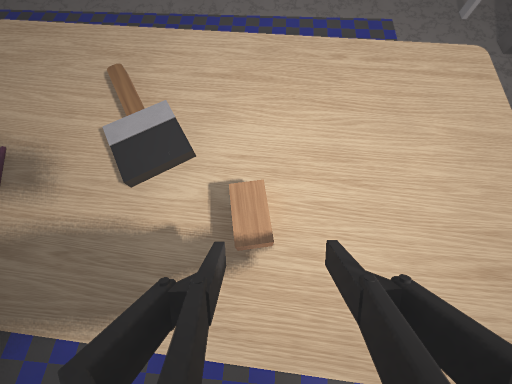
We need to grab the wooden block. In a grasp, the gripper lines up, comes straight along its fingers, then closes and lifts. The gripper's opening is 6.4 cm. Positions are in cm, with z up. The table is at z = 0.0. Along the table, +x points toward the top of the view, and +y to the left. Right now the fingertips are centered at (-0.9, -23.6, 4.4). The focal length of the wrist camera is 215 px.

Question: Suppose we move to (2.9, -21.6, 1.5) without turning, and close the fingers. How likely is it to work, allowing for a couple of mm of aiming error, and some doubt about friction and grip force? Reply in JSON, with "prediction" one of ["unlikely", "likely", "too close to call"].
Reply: {"prediction": "likely"}

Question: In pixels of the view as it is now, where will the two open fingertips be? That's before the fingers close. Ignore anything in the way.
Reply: (208, 210) and (285, 209)

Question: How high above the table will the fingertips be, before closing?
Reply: 1.5 cm

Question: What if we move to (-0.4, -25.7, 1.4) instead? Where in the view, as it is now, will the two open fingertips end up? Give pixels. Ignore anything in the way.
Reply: (257, 251) and (340, 250)

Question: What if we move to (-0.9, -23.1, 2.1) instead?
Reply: (223, 257) and (309, 256)
